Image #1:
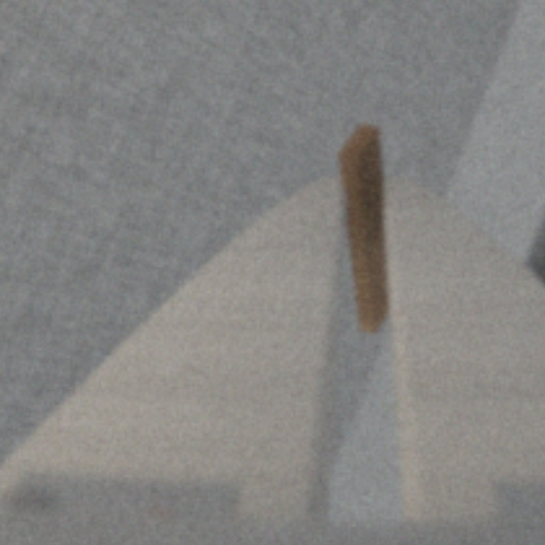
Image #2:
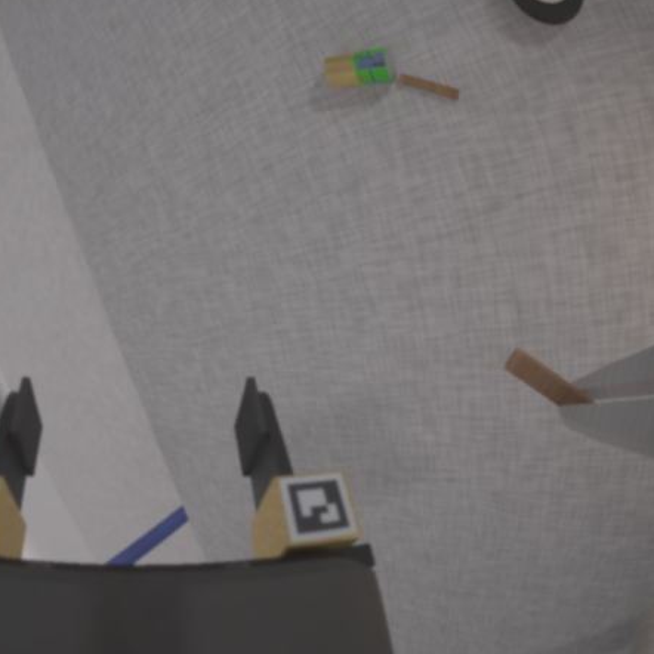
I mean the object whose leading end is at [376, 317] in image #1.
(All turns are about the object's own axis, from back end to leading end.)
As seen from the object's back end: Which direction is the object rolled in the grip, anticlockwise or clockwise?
Clockwise
